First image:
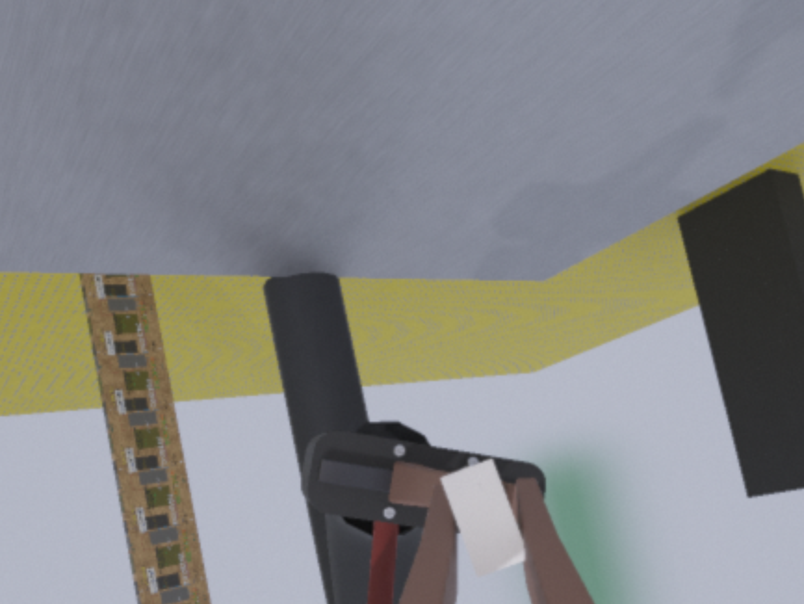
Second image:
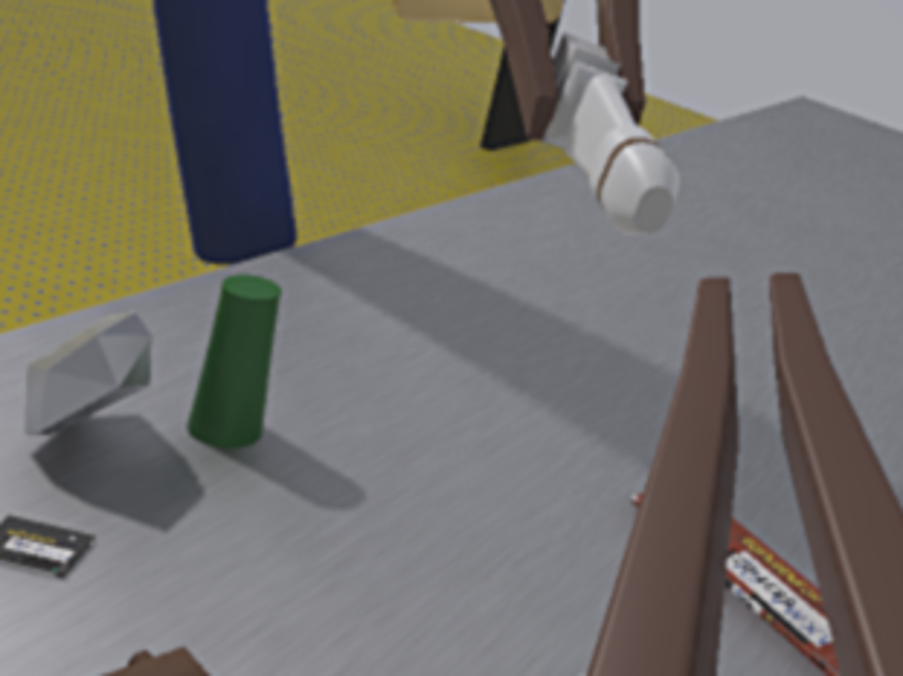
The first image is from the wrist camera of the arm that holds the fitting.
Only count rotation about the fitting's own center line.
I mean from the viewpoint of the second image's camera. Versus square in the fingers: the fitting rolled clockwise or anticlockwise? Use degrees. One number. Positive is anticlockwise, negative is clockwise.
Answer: -17
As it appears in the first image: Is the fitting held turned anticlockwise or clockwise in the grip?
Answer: anticlockwise
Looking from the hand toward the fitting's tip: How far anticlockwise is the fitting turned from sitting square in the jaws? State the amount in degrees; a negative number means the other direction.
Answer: 17
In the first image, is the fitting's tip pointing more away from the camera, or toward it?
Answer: away
